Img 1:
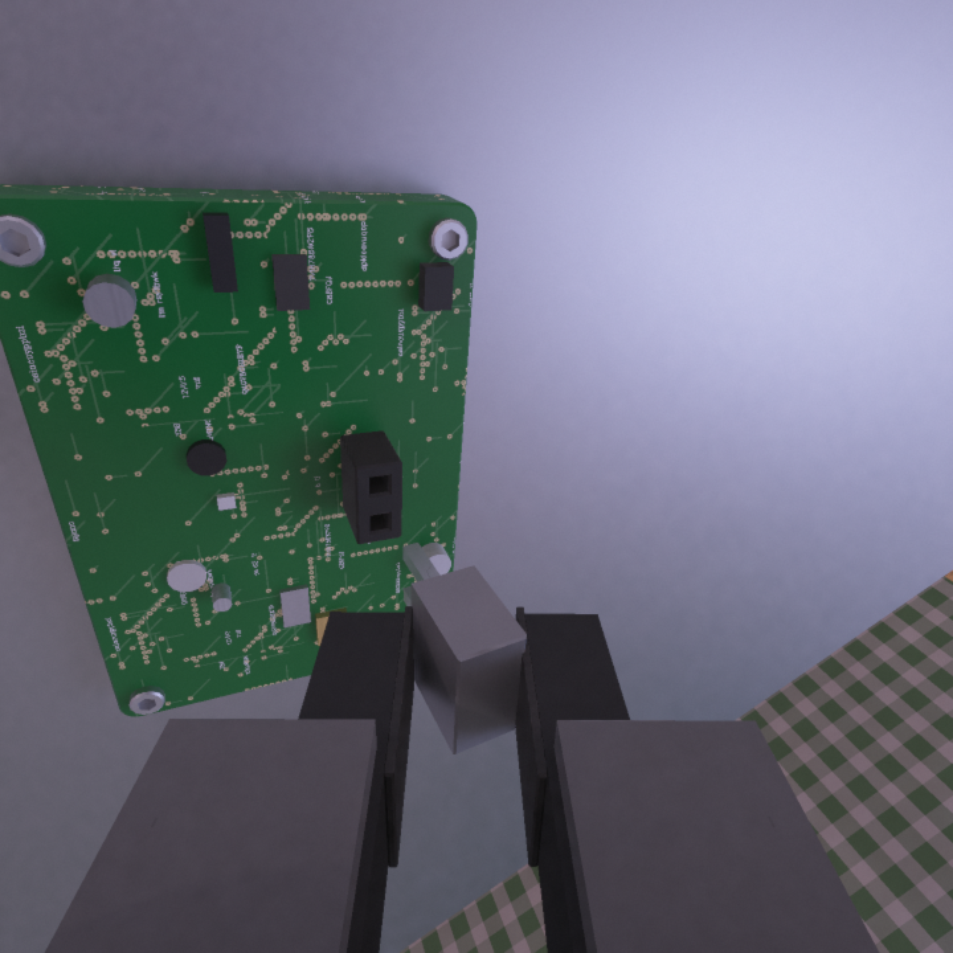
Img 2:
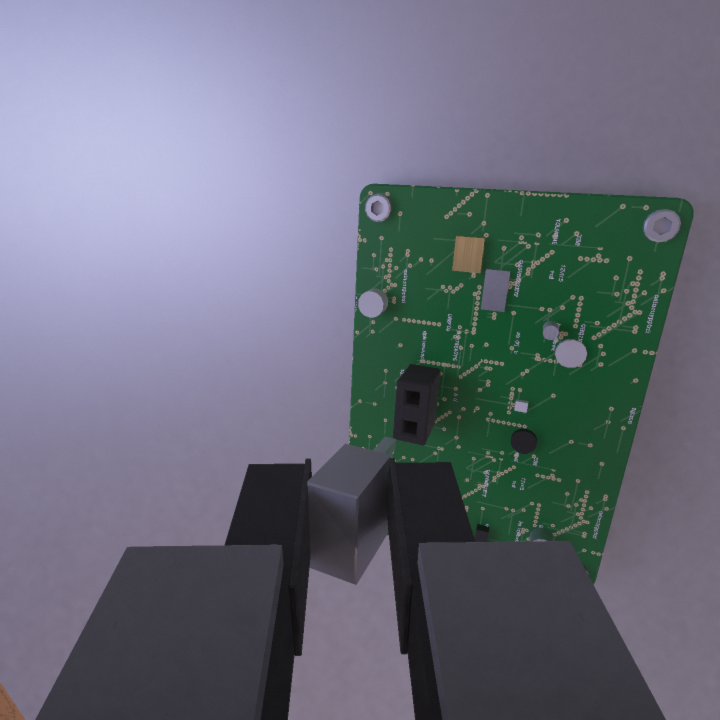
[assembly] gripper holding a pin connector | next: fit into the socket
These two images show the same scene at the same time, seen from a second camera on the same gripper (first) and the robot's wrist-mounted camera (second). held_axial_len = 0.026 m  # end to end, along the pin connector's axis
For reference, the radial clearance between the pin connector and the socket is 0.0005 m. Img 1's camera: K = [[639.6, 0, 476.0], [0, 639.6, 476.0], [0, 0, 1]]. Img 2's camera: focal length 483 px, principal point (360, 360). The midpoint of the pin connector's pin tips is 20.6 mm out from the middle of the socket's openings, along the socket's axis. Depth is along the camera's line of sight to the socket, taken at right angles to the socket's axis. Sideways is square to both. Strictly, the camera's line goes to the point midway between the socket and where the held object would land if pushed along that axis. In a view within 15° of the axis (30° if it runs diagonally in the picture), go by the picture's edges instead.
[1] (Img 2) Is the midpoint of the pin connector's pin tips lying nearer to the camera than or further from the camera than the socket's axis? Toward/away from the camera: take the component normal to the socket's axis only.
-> Further
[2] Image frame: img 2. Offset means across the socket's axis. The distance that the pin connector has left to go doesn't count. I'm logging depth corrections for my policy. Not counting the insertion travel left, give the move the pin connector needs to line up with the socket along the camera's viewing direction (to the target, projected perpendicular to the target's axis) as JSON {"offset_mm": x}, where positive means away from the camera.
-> {"offset_mm": -1}
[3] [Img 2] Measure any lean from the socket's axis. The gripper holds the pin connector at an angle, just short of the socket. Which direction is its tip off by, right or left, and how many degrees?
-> Right, 4 degrees
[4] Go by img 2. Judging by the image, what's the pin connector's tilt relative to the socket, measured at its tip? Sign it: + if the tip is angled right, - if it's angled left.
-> 4°
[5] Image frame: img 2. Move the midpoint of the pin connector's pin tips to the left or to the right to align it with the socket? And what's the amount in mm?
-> 1 mm left
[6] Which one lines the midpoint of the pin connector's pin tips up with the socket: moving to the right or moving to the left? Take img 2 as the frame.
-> Left
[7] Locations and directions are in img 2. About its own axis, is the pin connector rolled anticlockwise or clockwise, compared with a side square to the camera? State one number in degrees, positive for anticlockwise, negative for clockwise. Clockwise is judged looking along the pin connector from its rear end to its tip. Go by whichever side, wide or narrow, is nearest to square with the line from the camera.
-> 30
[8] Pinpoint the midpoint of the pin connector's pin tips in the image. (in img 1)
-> (410, 571)
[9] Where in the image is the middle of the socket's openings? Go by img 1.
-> (379, 505)
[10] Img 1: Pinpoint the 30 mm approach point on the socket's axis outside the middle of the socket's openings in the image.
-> (434, 619)
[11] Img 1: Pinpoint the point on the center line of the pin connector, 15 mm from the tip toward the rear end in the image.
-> (452, 639)
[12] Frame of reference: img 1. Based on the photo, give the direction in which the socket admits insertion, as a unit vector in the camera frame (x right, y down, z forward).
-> [-0.37, -0.50, 0.78]
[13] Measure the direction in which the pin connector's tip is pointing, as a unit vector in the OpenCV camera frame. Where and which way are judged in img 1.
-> [-0.45, -0.49, 0.75]
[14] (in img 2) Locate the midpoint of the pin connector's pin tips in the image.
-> (389, 460)
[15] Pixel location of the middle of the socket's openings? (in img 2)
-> (410, 413)
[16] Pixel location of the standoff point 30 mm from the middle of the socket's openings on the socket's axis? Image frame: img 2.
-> (372, 477)
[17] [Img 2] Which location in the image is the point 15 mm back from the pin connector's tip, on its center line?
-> (358, 499)
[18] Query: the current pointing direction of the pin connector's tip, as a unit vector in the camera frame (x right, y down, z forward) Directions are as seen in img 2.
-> [0.42, -0.29, 0.86]
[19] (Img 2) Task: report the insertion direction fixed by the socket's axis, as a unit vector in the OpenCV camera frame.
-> [0.34, -0.30, 0.89]
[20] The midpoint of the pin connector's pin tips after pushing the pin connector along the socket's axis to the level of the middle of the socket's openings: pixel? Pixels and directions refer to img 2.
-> (413, 418)
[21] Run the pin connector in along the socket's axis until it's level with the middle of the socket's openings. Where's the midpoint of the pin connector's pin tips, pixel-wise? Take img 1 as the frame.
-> (376, 499)
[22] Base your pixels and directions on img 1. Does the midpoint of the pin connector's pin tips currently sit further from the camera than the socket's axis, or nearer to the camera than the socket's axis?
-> Nearer
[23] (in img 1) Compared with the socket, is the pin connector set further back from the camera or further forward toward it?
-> Further forward
